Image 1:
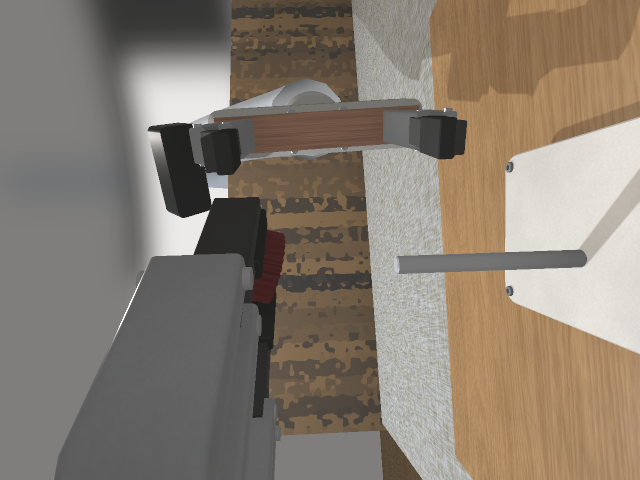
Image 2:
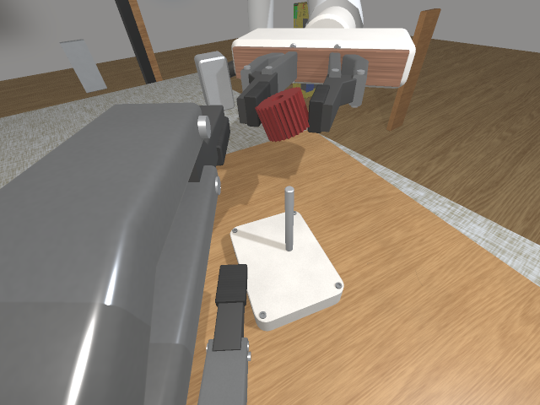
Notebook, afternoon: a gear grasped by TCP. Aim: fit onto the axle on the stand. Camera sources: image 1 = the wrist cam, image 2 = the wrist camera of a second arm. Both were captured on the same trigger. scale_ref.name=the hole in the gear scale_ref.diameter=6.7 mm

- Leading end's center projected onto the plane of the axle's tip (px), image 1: (395, 263)
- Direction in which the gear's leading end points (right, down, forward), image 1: [0.93, 0.23, 0.29]
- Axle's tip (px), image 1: (395, 265)
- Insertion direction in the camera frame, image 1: [1.00, -0.03, 0.03]
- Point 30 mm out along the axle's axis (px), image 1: (312, 268)
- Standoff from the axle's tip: 43.3 mm
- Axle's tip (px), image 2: (289, 188)
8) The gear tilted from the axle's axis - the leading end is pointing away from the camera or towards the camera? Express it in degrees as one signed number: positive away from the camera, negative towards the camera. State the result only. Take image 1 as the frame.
+16.5
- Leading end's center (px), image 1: (274, 268)
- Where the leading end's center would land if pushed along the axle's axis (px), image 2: (289, 189)
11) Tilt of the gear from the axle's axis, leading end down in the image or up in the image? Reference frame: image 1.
Down
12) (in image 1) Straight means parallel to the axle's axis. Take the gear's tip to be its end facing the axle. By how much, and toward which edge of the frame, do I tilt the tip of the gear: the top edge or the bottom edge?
13.8° toward the top edge
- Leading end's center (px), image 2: (289, 130)
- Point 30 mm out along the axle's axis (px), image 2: (289, 150)
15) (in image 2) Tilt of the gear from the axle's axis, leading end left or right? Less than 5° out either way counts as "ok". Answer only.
Right
